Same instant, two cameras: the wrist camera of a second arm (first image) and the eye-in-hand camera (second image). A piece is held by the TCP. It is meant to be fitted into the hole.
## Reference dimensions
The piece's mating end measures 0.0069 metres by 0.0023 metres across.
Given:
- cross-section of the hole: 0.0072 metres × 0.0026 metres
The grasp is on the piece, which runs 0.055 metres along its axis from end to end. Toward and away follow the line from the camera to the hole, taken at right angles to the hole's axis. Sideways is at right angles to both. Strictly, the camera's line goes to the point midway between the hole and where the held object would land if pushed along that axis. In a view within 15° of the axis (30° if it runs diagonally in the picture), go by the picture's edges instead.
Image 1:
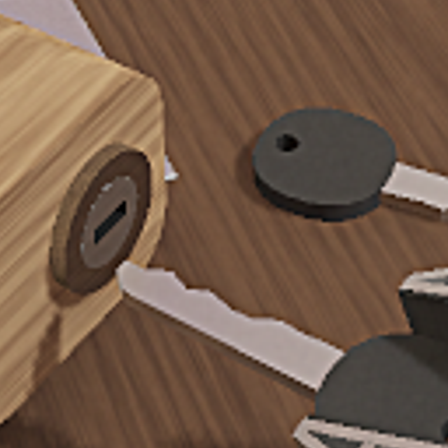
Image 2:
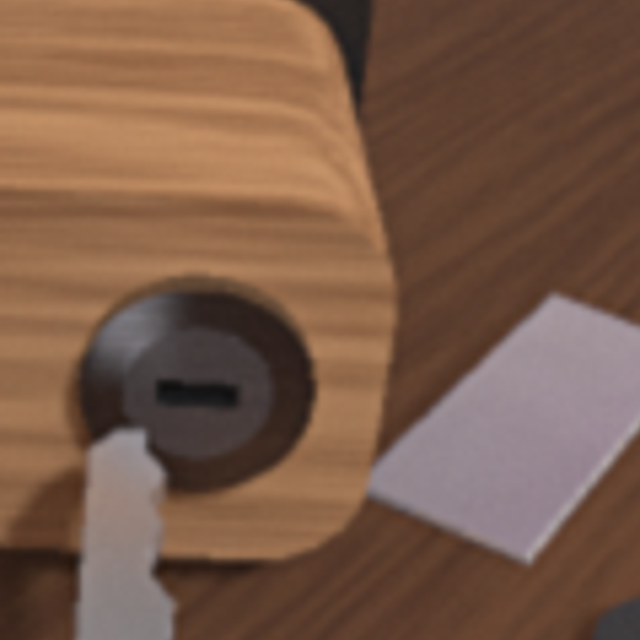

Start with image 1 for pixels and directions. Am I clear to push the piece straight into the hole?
No. Turn the piece 3 degrees clockwise, as seen from its tail end. Shift the piece 5.0 mm up in the image and 2.4 mm away from the camera. Then guide it straight in.
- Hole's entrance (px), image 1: (109, 222)
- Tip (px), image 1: (121, 271)
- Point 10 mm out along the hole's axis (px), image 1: (170, 251)
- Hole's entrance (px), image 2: (197, 394)
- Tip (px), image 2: (132, 441)
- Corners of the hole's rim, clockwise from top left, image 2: (156, 379), (240, 384), (237, 409), (154, 404)
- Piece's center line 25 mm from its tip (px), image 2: (125, 632)
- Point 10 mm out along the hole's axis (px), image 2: (199, 459)
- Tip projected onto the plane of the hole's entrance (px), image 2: (133, 404)
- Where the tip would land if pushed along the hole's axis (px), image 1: (86, 253)
